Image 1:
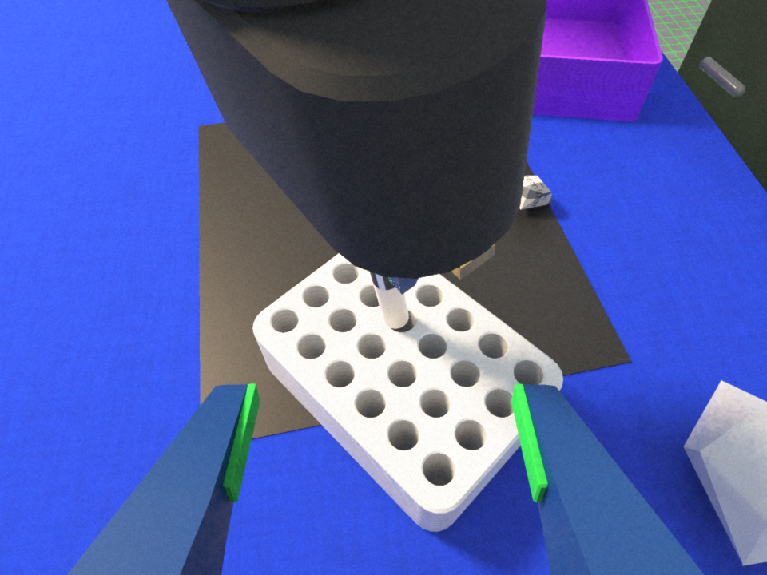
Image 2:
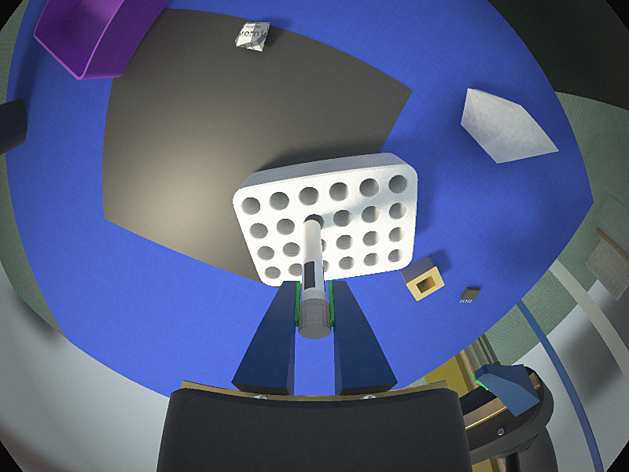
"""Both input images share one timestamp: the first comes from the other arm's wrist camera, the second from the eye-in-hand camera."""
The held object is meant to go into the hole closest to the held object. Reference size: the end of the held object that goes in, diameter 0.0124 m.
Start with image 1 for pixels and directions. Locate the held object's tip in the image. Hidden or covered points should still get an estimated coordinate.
[396, 317]
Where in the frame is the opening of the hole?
[401, 319]
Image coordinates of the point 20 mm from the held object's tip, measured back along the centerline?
[391, 298]
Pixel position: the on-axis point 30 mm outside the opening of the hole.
[402, 284]
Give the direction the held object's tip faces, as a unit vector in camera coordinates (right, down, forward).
[0.12, 0.50, 0.86]
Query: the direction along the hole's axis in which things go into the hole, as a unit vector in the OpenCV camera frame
[0.02, 0.58, 0.81]
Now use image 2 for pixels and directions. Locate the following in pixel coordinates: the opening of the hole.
[314, 223]
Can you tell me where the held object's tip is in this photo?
[311, 226]
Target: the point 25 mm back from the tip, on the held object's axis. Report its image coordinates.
[312, 251]
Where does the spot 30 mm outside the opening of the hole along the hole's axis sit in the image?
[314, 247]
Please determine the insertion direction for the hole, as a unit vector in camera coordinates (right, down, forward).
[-0.01, -0.53, 0.85]
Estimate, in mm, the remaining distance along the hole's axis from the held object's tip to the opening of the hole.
1.0 mm
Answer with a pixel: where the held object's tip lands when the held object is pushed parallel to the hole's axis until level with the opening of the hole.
[311, 225]
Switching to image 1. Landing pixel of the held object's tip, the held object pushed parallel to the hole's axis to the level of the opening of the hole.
[396, 318]
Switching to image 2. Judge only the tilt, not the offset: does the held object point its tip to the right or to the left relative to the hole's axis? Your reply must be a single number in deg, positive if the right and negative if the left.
-0.8
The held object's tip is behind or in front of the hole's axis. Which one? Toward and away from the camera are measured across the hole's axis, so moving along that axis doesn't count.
behind
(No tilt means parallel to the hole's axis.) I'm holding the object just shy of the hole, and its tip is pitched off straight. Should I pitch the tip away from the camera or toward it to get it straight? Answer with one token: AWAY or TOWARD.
AWAY
